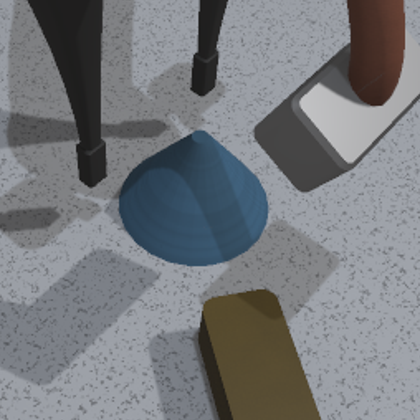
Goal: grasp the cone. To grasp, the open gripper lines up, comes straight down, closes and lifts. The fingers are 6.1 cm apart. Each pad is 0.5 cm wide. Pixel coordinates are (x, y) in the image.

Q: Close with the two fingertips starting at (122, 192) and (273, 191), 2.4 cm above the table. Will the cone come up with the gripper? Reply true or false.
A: false
